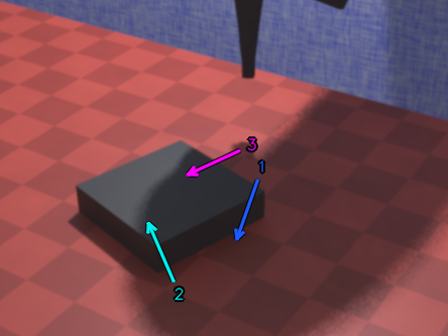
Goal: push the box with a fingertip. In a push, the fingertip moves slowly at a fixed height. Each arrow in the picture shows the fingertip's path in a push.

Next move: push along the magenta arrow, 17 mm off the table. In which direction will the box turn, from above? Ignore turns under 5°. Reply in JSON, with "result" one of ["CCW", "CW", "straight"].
{"result": "CCW"}
